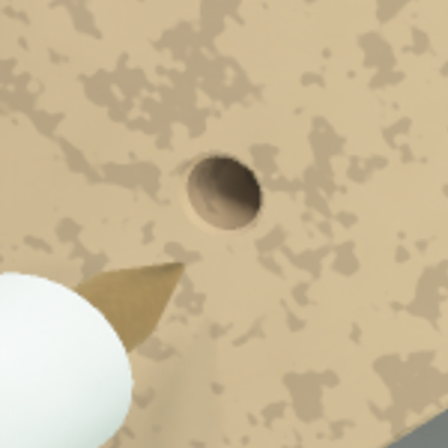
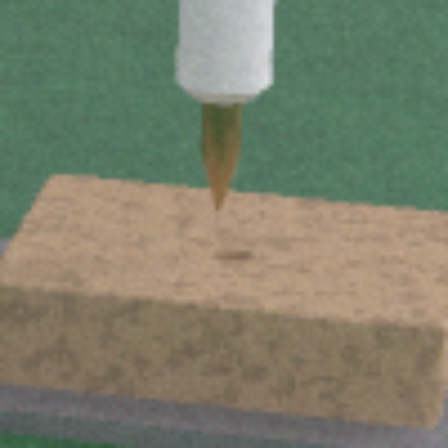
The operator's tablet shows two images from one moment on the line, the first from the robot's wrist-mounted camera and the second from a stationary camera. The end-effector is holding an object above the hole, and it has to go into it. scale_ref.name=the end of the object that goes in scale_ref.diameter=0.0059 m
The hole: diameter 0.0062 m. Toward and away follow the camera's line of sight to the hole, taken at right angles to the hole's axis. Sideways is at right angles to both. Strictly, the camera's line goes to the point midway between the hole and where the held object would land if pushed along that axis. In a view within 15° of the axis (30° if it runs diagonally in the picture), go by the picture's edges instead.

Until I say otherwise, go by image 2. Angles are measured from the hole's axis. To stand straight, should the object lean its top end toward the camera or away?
away
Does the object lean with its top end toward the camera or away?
toward
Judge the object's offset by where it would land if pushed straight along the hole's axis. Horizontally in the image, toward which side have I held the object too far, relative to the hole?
The left.
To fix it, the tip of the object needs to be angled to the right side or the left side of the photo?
It needs to be angled to the left side.
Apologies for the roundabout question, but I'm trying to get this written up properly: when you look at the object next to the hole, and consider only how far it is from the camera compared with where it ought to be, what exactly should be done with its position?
Move it farther from the camera
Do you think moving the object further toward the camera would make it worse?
Yes
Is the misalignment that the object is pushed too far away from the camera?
No
